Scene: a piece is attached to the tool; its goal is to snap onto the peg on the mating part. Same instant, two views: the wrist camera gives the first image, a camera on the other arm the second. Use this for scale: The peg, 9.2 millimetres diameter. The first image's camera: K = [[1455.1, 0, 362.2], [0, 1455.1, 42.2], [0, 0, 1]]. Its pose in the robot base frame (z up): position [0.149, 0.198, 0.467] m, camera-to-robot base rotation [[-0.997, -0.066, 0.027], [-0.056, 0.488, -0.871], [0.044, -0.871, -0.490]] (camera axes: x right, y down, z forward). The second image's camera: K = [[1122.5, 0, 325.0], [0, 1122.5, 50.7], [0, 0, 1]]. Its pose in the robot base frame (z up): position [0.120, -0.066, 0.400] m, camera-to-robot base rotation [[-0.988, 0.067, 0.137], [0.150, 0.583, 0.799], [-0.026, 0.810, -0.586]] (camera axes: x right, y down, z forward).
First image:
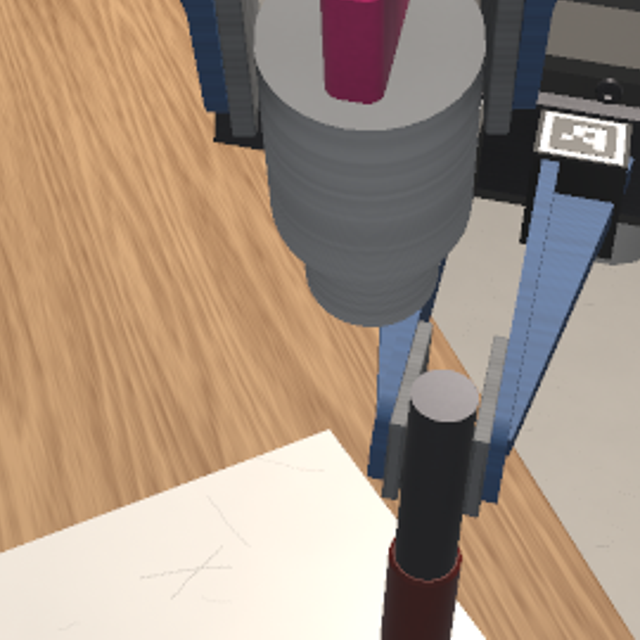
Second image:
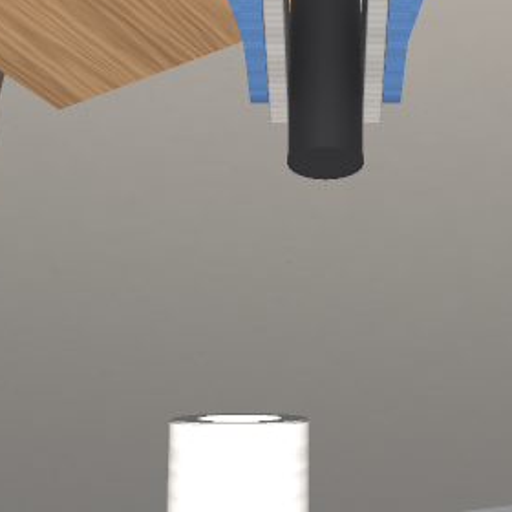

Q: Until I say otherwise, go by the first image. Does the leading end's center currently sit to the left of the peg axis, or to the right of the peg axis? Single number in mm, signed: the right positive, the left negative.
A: -10.7
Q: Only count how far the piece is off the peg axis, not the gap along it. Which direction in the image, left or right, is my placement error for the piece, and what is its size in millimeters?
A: Left, 10.7 mm
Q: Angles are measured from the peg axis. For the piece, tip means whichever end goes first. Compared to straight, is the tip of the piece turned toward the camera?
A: No
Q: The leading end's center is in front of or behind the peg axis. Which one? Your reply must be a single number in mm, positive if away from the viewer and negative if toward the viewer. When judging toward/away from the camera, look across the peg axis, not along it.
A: -7.1
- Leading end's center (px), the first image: (372, 268)
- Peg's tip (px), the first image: (444, 395)
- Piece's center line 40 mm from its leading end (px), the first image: (369, 61)
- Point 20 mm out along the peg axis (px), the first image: (457, 286)
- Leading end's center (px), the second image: (239, 418)
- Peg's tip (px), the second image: (325, 163)
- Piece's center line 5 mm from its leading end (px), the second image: (239, 464)
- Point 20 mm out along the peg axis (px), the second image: (325, 326)
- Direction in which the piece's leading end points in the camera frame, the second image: [0.00, -0.97, 0.24]
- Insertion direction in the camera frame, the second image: [0.00, -0.86, 0.51]
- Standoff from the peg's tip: 28.2 mm
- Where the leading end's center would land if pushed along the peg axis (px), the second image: (248, 191)
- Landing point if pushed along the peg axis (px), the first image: (360, 427)
